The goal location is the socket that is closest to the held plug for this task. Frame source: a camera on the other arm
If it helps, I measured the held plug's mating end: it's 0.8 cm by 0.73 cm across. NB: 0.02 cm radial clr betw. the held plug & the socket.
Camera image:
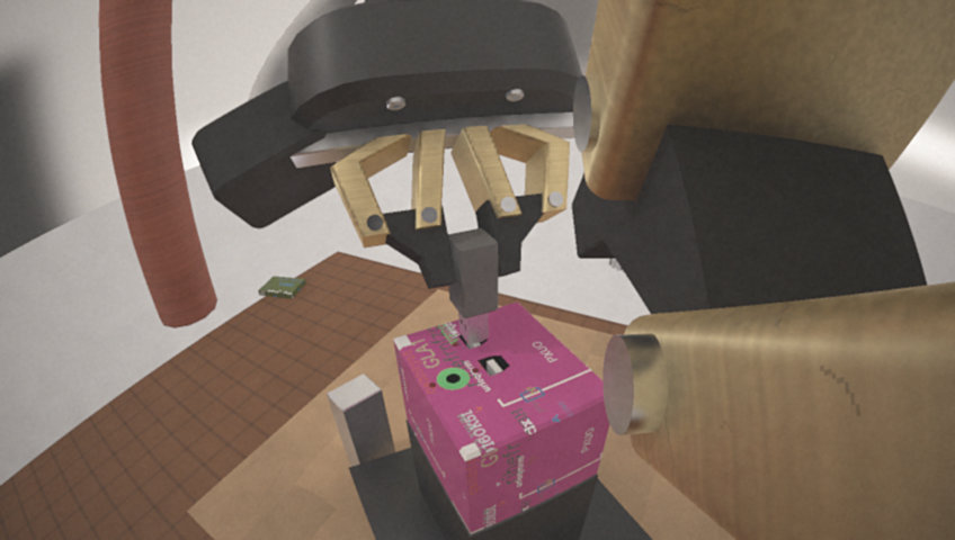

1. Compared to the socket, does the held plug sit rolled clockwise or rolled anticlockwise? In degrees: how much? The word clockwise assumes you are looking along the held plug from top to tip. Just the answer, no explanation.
3° clockwise

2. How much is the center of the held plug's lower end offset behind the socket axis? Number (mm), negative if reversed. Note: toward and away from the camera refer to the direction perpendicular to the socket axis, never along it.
-3.5
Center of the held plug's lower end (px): (474, 335)
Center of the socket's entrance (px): (473, 338)
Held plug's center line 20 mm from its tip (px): (472, 282)
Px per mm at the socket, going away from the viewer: 1.8
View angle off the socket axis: 53°
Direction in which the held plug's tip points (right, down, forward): [0.02, 0.88, 0.48]
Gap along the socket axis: 3.9 mm
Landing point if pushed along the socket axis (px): (475, 345)
